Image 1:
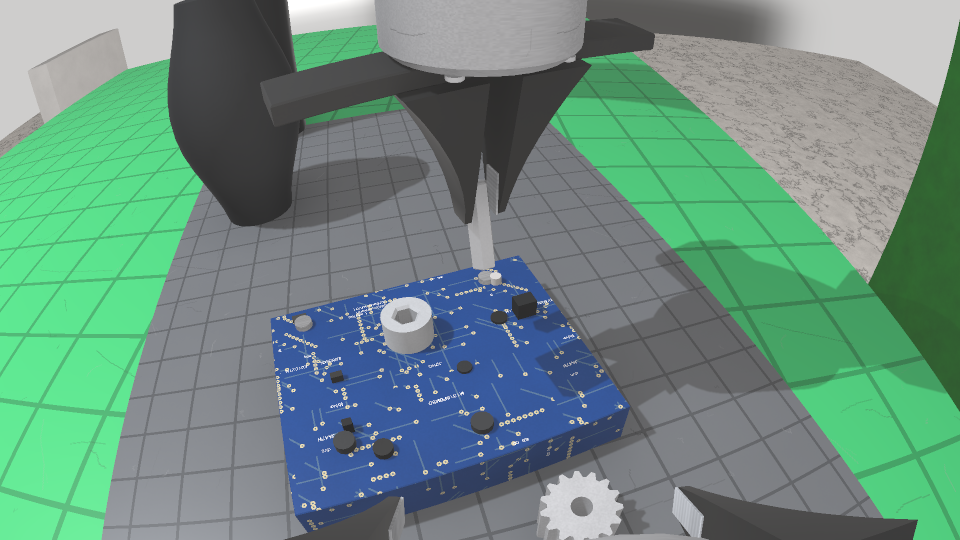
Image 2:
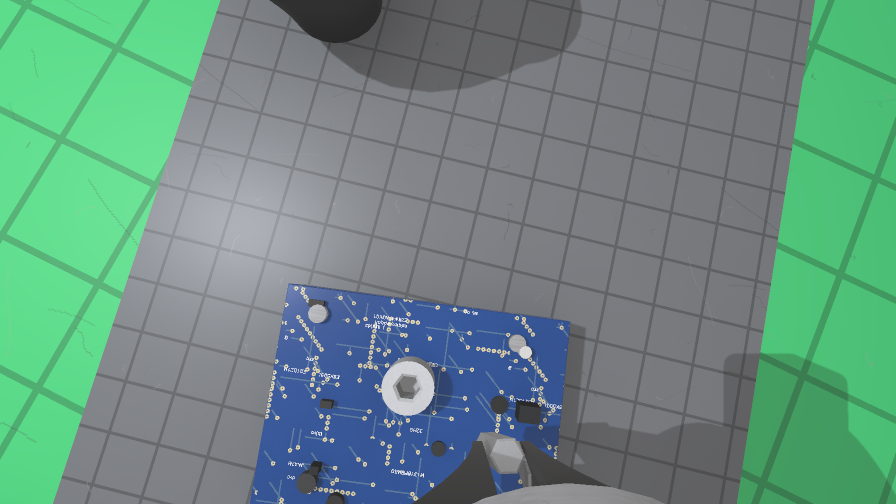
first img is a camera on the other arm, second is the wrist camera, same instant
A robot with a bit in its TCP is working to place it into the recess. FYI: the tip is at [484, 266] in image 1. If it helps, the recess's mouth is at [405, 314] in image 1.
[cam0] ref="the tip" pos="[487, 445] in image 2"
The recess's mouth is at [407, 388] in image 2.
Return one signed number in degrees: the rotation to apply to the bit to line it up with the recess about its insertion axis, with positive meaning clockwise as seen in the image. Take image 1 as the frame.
8
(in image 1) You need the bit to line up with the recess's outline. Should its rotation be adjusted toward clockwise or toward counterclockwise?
It should be adjusted toward clockwise.
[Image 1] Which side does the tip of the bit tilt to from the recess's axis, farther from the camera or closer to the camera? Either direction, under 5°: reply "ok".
Closer
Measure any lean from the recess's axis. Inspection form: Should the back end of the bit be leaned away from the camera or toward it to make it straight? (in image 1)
The back end should be leaned 16° toward the camera.
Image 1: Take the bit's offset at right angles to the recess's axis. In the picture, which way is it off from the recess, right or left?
right
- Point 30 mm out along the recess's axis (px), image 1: [395, 251]
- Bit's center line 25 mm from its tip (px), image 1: [476, 199]
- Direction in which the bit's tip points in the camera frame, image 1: [0.11, 0.92, 0.39]
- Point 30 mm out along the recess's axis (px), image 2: [399, 411]
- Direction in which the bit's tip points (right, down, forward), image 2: [-0.07, 0.37, 0.93]
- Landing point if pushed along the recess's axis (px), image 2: [481, 424]
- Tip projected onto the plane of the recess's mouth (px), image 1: [485, 309]
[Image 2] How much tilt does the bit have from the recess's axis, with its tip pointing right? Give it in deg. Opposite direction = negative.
-3
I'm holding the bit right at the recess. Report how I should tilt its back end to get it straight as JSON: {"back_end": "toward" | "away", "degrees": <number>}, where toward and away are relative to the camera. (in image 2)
{"back_end": "away", "degrees": 16}
